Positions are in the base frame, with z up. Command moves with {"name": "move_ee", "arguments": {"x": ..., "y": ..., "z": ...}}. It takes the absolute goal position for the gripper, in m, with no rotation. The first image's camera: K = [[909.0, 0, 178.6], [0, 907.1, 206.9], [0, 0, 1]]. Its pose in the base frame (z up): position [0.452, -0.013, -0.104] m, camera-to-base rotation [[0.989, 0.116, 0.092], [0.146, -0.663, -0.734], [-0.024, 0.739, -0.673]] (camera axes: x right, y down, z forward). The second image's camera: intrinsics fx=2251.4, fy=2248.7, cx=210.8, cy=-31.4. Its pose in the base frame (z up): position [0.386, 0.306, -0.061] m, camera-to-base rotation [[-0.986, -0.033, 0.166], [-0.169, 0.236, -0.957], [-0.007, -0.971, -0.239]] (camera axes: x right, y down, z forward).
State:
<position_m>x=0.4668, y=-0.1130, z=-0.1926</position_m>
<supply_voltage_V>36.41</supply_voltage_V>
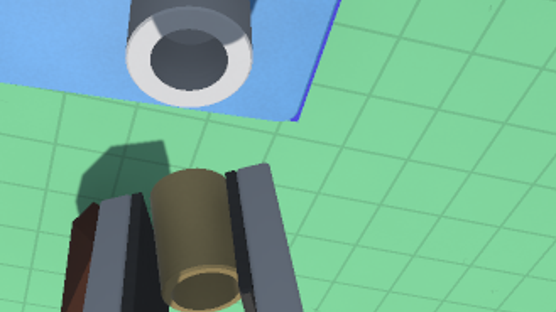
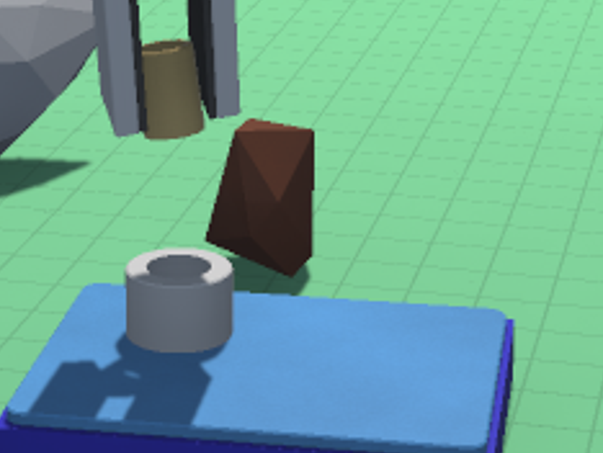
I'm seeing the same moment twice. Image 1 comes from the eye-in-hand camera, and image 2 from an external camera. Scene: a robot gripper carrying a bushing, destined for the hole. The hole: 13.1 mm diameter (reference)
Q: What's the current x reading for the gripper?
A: 0.4668
